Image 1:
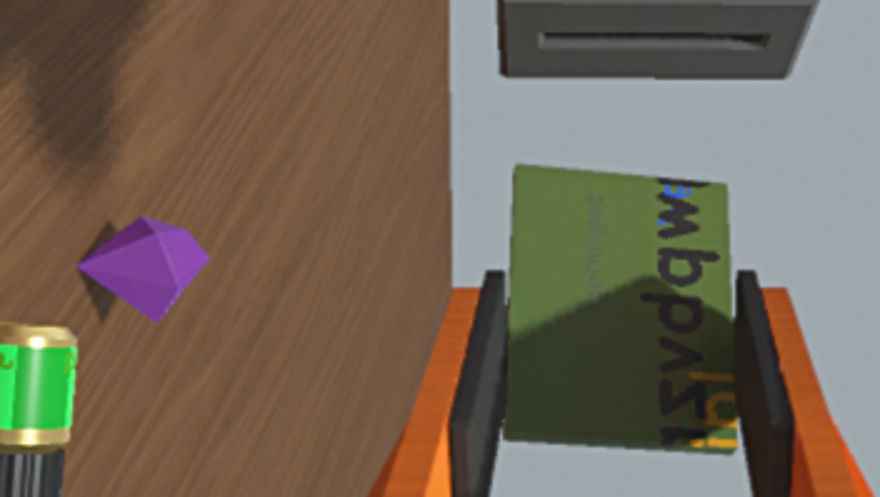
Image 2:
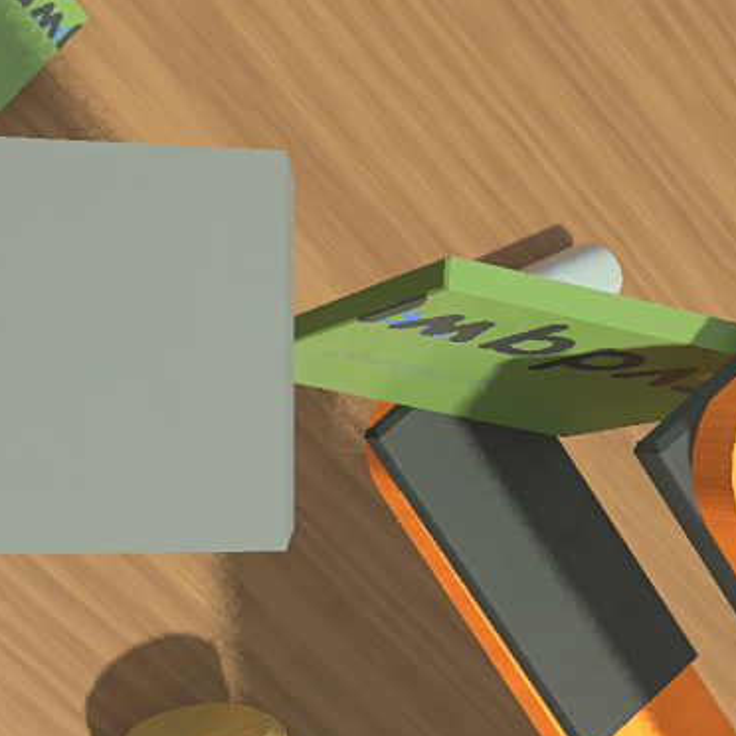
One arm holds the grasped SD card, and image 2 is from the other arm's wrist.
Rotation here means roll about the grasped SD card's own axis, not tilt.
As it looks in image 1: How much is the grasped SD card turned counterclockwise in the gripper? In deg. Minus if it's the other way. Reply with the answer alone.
-10
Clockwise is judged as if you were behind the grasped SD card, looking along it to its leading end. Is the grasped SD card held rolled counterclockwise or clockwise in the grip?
Clockwise
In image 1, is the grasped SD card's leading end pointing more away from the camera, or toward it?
Away
